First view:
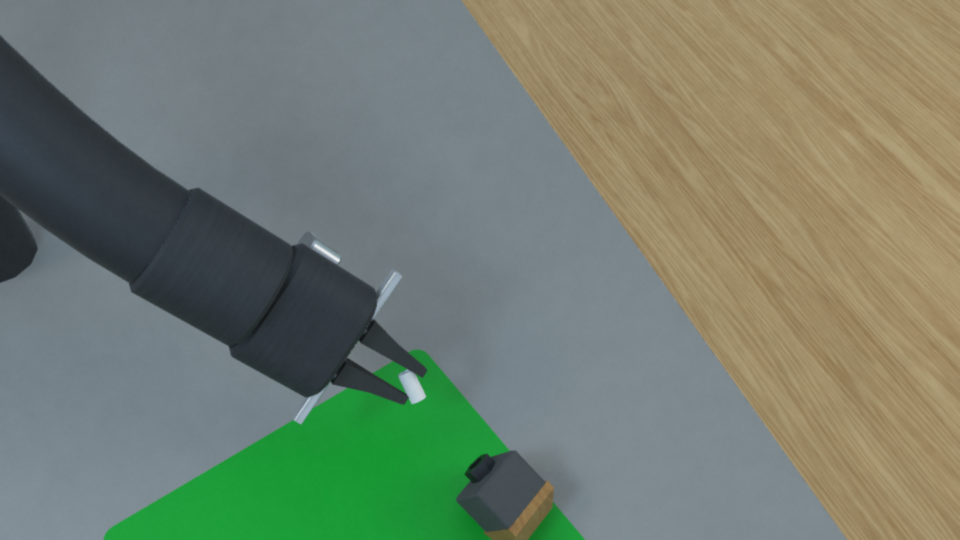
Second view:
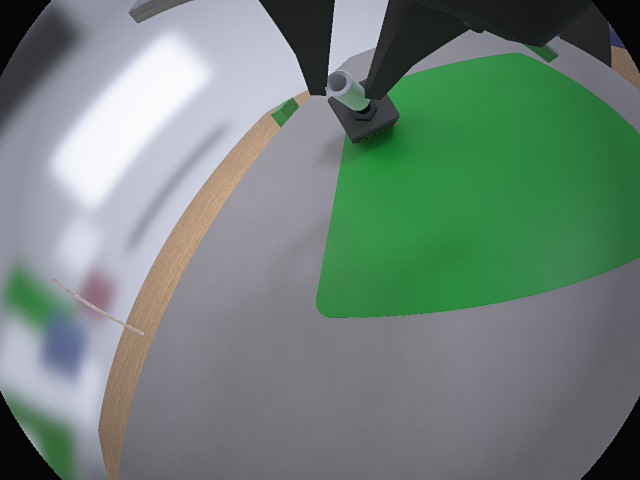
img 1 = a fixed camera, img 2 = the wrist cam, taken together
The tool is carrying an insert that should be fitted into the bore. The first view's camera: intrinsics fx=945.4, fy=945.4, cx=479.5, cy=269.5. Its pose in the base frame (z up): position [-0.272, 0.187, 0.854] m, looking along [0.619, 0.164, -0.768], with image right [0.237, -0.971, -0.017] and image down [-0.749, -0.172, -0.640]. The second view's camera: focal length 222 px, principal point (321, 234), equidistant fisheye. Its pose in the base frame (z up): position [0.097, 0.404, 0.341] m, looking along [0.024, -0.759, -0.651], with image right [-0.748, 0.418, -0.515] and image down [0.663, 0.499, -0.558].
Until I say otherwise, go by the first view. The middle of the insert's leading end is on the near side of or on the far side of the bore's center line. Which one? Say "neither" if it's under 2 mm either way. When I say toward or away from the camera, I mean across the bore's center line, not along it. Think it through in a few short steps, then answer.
The first view: tip at (418, 399), bore at (475, 463)
The second view: tip at (358, 99), bore at (362, 106)
Let g be the gap along the axis, d the offset away from the first view's camera, and s the offset to the right in the first view
s ≈ 1.7 mm
In the first view it looks 56.8 mm out along the axis: 0.98 g + 0.21 d = 56.8
In the second view it looks 3.5 mm out along the axis: 0.25 g - 0.97 d - 0.02 s = 3.5
Solving: g = 55.7 mm, d = 10.7 mm
So: far side

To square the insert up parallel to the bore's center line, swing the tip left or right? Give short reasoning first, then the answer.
Tip at (418, 399)
20 mm back along its center line: (405, 373)
If it were straight, that would be at (398, 378)
The difference has a component of 8.9 px right
At about 1.5 px/mm, that's 8.9 / 1.5 = 5.9 mm
Its back end leans asin(5.9 / 20) = 17° that way, so its tip points left
So: right

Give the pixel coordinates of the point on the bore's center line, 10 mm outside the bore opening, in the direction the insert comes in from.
(465, 452)

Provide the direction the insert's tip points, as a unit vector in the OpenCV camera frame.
[0.42, 0.90, 0.11]

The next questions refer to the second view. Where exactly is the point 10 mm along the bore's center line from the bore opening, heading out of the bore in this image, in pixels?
(362, 103)

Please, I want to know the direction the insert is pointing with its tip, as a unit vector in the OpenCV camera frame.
[0.49, -0.23, 0.84]

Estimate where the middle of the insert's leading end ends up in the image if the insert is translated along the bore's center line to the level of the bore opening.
(362, 121)

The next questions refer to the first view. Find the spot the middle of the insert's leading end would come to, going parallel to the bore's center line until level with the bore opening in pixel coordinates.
(475, 459)
